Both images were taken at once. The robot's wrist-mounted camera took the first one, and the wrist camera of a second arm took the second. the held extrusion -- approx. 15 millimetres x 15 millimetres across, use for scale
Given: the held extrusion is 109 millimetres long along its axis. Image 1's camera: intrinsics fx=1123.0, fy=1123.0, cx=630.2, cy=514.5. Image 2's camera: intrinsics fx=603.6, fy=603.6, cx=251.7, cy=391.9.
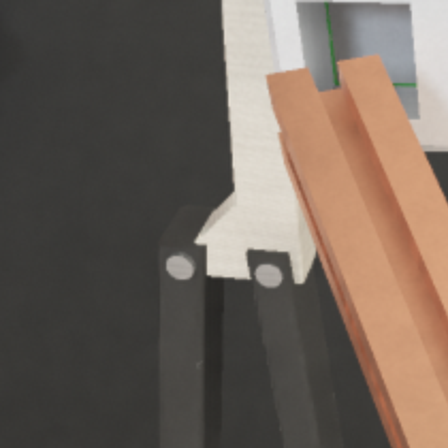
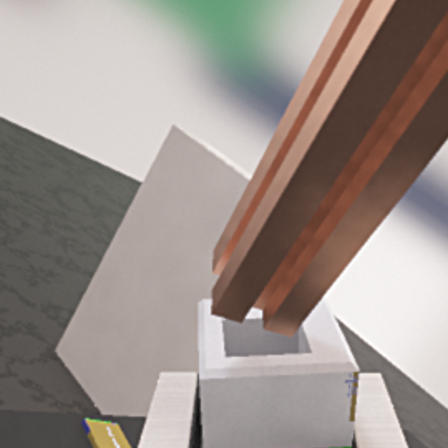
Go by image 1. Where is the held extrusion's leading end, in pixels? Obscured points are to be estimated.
[330, 110]
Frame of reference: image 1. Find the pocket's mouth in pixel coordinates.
[359, 61]
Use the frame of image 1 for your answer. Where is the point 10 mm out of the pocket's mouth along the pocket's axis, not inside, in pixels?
[346, 80]
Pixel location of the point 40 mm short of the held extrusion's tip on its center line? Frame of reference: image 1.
[420, 326]
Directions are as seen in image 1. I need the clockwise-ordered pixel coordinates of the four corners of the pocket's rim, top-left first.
[295, 0], [410, 3], [420, 119], [311, 117]
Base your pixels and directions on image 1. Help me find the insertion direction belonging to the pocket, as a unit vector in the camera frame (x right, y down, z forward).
[-0.02, -0.58, 0.82]
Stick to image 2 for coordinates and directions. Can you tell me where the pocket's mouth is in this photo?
[264, 335]
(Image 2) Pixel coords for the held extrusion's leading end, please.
[251, 293]
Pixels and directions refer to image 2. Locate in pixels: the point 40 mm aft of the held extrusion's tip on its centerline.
[381, 91]
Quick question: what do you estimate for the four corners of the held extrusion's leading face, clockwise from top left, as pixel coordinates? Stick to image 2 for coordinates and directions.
[213, 250], [288, 274], [291, 337], [210, 314]
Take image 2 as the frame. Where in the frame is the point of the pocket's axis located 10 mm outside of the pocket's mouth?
[264, 286]
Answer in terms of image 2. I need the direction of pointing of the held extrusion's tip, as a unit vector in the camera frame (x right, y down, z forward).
[-0.41, 0.51, 0.76]
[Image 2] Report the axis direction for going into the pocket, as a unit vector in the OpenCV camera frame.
[0.01, 0.85, 0.53]
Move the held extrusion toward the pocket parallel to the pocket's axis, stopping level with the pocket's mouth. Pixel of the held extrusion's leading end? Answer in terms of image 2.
[252, 345]
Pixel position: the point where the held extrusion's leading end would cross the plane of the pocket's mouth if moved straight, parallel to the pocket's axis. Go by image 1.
[344, 90]
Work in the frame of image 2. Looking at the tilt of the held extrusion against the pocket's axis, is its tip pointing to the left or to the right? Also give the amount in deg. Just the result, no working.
left, 25 degrees
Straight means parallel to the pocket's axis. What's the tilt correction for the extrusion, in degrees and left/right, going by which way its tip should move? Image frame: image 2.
25° right
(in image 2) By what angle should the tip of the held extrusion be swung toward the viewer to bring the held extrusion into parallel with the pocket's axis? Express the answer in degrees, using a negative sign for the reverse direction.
24
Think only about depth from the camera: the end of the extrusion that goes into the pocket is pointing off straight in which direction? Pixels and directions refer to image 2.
Away from the camera
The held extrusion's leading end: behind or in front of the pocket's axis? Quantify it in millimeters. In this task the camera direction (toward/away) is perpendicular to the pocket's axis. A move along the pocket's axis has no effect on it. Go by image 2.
in front, 4.2 mm
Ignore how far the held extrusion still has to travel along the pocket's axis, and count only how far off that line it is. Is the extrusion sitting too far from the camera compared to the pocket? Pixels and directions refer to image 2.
No
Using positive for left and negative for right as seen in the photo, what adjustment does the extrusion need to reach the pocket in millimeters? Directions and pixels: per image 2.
-2.3 mm
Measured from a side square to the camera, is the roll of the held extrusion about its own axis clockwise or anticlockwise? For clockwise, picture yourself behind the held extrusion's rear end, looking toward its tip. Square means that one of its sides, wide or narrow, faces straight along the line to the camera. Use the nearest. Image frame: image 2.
anticlockwise
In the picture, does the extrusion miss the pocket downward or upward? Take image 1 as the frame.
It misses downward in the picture.
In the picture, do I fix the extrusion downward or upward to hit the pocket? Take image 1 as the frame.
Fix it upward in the picture.
